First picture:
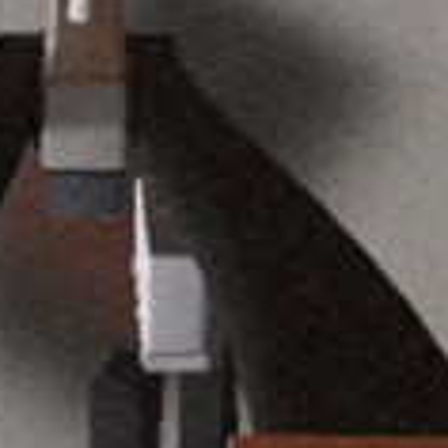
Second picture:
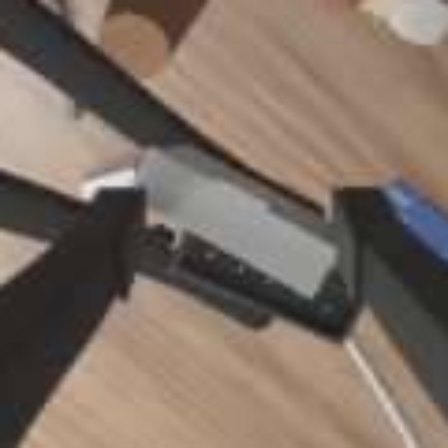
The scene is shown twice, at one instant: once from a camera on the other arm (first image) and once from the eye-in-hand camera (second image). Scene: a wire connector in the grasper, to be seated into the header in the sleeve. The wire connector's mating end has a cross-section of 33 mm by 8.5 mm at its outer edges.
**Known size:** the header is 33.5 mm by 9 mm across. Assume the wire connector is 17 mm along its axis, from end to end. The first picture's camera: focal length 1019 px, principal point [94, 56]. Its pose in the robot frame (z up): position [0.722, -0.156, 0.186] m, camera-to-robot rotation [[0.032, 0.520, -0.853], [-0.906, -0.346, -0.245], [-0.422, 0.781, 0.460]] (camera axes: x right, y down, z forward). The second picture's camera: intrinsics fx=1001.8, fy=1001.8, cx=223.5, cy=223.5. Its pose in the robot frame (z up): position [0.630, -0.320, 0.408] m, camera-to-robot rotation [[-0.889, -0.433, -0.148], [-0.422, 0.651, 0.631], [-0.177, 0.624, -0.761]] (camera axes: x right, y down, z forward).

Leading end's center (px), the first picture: [168, 212]
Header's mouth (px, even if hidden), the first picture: [84, 147]
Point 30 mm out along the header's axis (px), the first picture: [82, 289]
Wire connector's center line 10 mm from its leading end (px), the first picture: [167, 272]
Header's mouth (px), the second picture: [269, 284]
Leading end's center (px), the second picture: [254, 208]
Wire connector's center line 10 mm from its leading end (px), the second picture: [240, 215]
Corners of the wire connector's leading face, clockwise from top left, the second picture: [184, 142], [349, 232], [327, 274], [164, 185]
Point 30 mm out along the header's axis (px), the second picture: [275, 351]
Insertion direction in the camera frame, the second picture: [0.02, -0.29, 0.96]
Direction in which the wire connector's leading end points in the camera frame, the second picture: [0.27, -0.15, 0.95]
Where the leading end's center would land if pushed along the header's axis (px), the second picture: [254, 199]
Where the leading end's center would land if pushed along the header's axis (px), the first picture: [170, 185]
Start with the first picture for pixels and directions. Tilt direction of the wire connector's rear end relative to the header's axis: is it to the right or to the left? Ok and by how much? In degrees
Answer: 1.9° right
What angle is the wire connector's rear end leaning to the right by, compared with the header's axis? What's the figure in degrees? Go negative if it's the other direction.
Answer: 1.9
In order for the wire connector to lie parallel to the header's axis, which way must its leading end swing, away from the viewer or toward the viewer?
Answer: Toward
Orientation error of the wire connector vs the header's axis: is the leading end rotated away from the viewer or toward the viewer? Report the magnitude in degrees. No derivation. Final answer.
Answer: 16.7° away
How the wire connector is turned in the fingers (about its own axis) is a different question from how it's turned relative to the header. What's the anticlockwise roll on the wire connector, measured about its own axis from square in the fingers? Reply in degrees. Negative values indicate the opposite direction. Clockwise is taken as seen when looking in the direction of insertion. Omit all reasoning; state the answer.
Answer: -26.6
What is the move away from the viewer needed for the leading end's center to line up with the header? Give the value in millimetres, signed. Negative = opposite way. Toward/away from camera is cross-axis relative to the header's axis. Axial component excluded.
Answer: 8.9
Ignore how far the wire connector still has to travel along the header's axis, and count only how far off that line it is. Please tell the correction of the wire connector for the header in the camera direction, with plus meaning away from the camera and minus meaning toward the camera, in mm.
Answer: +8.9 mm
